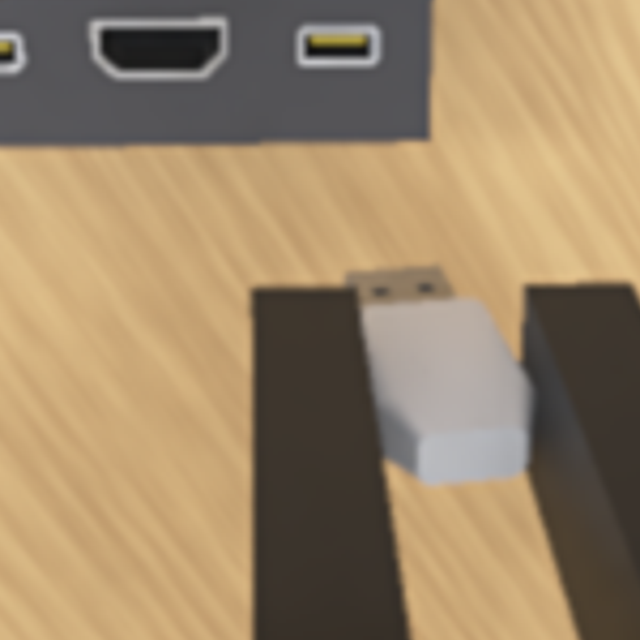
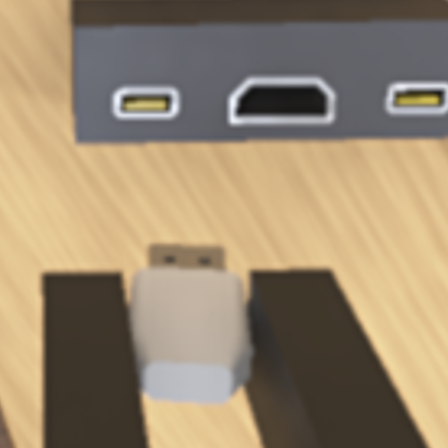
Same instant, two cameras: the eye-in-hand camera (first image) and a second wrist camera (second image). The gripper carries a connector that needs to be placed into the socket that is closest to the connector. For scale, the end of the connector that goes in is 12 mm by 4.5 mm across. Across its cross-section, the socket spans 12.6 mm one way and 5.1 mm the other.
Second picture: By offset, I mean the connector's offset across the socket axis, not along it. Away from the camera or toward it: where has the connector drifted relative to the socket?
Toward it

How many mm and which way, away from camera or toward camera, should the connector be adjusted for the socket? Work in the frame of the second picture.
3.2 mm away from the camera.

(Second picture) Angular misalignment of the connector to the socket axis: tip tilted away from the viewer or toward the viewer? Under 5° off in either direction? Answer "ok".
ok

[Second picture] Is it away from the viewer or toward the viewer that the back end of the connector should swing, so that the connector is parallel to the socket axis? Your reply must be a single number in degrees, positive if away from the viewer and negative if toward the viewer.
2.2

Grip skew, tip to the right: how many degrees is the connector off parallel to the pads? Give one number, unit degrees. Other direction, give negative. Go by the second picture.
7.1

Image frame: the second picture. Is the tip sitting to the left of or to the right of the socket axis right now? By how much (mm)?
Left, 0.7 mm

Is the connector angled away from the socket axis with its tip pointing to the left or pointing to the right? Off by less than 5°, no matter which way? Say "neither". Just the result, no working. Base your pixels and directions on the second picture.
Right
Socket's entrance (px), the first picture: (338, 46)
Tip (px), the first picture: (392, 283)
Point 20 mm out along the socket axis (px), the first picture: (345, 84)
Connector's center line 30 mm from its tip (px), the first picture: (457, 424)
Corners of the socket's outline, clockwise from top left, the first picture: (302, 33), (373, 31), (373, 59), (303, 60)
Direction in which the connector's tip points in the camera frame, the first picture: [-0.11, -0.34, 0.94]
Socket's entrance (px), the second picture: (146, 103)
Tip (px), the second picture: (186, 256)
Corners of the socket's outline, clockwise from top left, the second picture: (119, 93), (173, 92), (172, 112), (119, 113)
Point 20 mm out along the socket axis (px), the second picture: (154, 133)
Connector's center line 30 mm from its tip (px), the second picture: (187, 360)
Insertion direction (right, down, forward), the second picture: [0.02, -0.34, 0.94]
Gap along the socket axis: 82.7 mm
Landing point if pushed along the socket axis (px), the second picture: (139, 91)
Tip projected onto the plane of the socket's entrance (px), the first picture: (346, 61)
